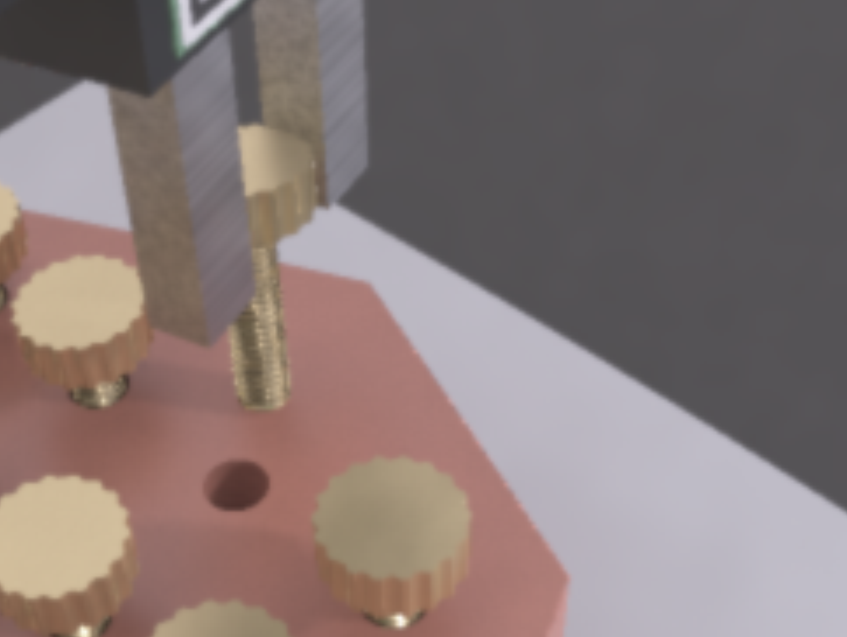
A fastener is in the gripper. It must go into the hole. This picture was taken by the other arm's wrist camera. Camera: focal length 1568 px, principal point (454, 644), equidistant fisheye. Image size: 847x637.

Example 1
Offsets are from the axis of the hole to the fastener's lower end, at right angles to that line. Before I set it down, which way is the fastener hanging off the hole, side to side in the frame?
Right
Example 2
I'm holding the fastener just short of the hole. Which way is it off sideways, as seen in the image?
Right.
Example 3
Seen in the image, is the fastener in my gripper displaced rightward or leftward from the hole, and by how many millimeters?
Rightward, 5.6 mm
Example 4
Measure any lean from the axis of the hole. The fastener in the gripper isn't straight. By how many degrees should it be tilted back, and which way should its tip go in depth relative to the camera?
9°, tip away from the camera
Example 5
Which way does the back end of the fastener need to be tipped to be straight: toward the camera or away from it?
The back end needs to be tipped toward the camera.
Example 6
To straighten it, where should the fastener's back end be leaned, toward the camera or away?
It should be leaned toward the camera.
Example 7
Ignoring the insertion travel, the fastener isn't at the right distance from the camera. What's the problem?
It's too far from the camera.
